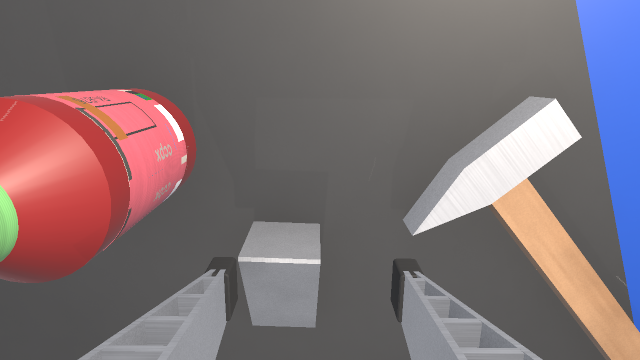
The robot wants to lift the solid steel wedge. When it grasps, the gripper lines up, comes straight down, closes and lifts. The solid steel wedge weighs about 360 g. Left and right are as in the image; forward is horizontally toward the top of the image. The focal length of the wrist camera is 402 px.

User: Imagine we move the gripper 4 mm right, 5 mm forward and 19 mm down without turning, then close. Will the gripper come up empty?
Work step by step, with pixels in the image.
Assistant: Open fingertips: (253, 249) and (393, 250)
Their height above the table: 24 mm
Way in: a finger hits the solid steel wedge at (238, 256).
Answer: Yes
